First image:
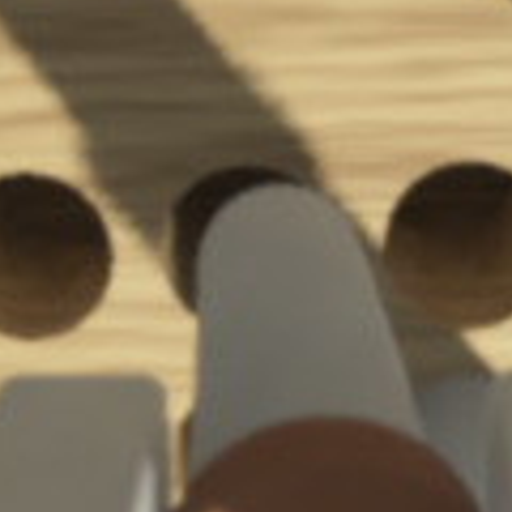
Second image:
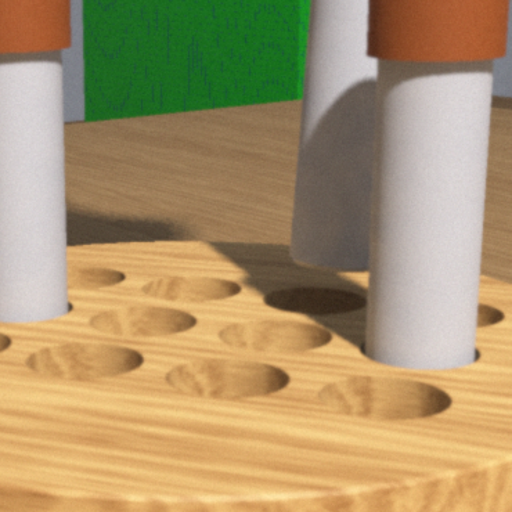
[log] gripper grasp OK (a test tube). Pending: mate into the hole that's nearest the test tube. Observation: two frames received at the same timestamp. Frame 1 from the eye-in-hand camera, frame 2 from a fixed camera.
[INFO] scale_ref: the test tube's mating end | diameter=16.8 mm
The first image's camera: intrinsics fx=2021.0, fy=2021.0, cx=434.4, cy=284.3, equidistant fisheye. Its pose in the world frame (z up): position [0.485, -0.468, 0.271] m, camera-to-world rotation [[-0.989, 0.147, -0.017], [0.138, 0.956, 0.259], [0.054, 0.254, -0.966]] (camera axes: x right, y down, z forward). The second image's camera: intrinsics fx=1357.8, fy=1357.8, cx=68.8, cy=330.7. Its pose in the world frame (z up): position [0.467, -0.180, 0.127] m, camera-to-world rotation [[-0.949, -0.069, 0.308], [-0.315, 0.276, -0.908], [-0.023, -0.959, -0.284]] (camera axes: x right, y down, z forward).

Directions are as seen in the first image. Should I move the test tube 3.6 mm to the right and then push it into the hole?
Not yet. That move goes the wrong way. Tilt the test tube's back end 3 degrees to the left and 2 degrees toward the bottom of the picture, pivoting on its tip. Move the test tube 3.6 mm to the left. Then slide it straight in.
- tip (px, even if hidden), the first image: (280, 263)
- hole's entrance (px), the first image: (248, 251)
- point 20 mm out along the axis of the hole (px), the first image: (240, 300)
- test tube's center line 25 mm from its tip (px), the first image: (288, 320)
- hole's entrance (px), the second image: (314, 300)
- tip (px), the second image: (336, 263)
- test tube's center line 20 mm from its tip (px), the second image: (346, 151)
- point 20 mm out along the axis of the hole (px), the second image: (318, 191)
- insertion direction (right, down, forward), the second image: [0.02, 0.96, 0.28]
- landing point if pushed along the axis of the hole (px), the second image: (334, 301)
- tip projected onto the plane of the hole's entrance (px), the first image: (281, 247)
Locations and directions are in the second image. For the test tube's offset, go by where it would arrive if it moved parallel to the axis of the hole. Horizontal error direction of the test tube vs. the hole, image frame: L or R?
R
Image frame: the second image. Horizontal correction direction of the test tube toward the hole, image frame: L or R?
L
